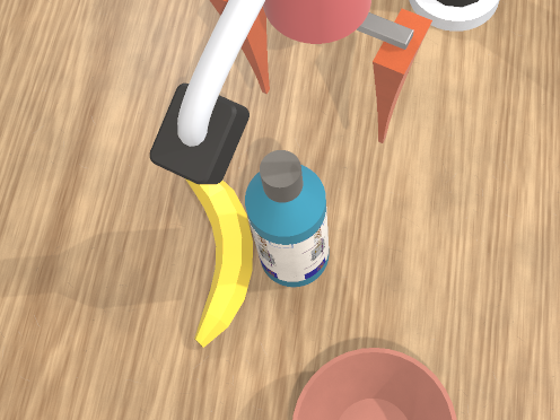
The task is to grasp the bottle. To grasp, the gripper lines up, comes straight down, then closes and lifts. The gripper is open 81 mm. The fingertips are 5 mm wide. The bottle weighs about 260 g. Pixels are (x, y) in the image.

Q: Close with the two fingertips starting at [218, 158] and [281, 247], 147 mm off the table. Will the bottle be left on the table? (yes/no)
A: yes
